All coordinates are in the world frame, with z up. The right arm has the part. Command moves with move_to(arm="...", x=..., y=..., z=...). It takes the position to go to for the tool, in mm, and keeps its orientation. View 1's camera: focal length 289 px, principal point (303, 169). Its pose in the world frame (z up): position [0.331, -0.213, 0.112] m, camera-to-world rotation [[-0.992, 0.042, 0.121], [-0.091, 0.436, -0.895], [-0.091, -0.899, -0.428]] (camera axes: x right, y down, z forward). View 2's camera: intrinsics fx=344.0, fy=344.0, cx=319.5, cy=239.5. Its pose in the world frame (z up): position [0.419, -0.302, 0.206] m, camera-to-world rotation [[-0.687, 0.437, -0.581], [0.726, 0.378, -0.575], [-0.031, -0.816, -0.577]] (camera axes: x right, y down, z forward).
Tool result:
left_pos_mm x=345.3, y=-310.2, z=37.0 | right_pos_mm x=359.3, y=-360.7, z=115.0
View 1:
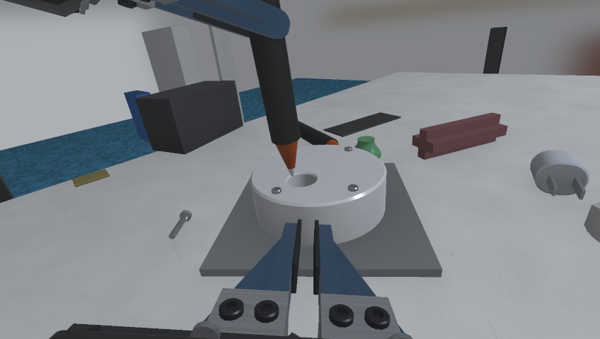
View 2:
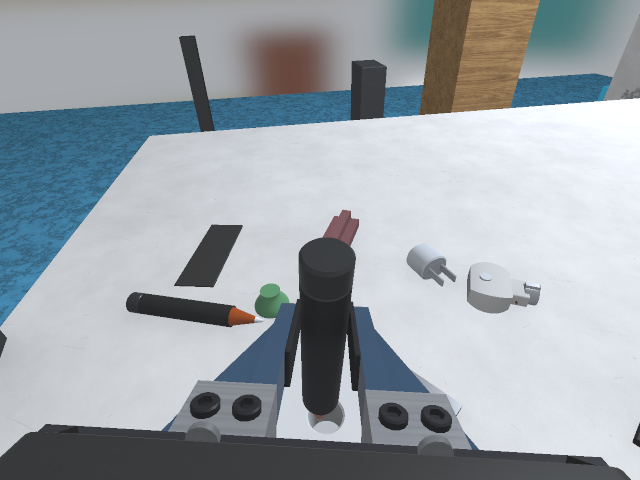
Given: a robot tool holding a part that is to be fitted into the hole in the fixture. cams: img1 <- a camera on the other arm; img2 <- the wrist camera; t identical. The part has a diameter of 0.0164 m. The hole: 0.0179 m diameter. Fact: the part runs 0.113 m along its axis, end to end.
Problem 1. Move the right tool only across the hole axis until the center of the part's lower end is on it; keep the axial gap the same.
move_to(arm="right", x=354.4, y=-361.3, z=115.0)
